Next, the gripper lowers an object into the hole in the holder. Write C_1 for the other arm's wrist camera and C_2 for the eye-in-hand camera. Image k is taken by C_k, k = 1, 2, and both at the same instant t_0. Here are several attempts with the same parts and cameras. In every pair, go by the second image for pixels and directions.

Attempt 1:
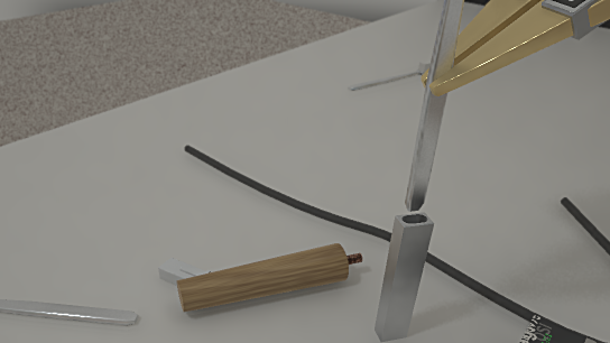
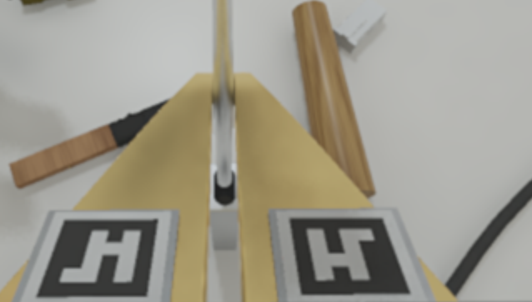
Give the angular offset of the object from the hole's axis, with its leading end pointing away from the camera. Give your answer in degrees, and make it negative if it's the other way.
-0.8
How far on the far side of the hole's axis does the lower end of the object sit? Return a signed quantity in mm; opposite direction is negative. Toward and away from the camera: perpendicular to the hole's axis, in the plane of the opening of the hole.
+2
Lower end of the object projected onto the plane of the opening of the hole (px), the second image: [224, 180]
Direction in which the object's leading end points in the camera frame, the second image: [-0.01, 0.42, 0.91]

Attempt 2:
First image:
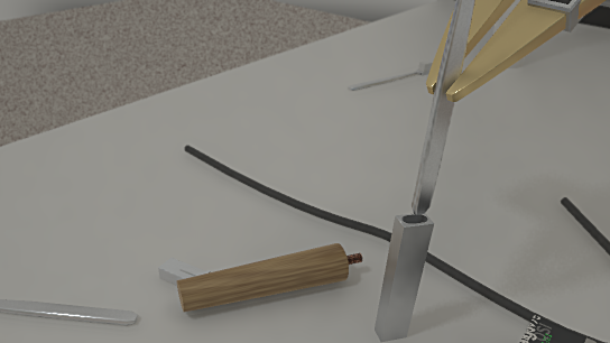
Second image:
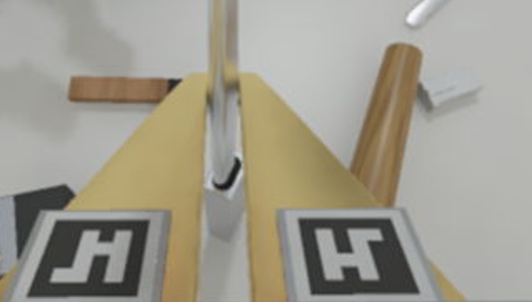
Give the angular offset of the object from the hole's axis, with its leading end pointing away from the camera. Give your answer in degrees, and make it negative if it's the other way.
0.0
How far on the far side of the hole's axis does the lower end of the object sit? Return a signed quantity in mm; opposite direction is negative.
-1
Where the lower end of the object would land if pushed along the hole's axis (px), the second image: [223, 176]
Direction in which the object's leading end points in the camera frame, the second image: [-0.01, 0.41, 0.91]
